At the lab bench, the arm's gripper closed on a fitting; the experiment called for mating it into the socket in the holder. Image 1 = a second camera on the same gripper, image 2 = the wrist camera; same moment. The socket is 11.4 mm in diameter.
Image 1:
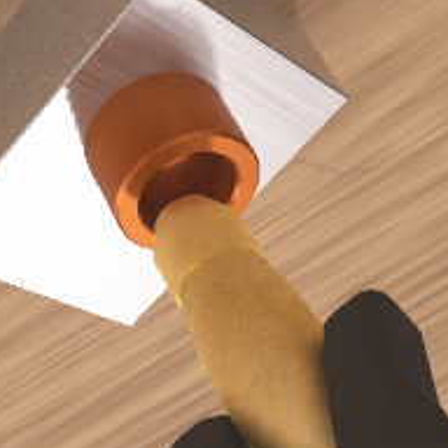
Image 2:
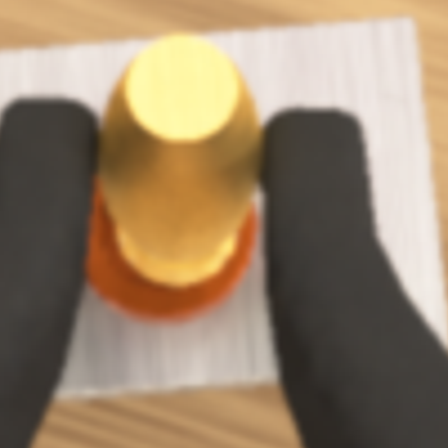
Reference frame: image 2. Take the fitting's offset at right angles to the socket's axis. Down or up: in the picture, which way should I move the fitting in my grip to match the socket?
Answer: up

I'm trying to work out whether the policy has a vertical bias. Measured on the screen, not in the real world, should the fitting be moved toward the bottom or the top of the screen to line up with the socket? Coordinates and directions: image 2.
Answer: Top

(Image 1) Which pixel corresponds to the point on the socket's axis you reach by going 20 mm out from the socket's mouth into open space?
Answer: (263, 326)

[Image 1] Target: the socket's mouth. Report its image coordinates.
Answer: (190, 195)

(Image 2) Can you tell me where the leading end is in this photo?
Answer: (176, 236)

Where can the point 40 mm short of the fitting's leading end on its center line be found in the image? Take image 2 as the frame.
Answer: (182, 90)

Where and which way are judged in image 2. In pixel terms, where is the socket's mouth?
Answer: (162, 222)

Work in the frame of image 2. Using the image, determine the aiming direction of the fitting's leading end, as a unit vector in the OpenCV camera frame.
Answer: [0.02, 0.36, 0.93]

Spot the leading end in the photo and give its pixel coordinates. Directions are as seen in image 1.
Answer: (182, 215)

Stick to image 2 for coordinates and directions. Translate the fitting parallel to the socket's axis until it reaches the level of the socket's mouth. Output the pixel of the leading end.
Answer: (177, 239)

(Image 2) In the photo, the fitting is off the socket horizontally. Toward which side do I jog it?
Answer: The left side

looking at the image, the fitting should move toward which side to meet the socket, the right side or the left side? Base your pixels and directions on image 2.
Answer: the left side

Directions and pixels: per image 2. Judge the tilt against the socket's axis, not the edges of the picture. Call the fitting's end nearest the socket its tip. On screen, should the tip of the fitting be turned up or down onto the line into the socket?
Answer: up

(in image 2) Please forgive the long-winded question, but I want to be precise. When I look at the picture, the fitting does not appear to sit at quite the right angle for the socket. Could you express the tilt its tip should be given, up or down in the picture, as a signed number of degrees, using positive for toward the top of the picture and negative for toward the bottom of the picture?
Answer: +9°

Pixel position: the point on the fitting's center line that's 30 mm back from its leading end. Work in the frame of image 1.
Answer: (316, 437)

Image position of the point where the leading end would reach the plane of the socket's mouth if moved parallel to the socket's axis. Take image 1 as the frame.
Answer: (172, 198)
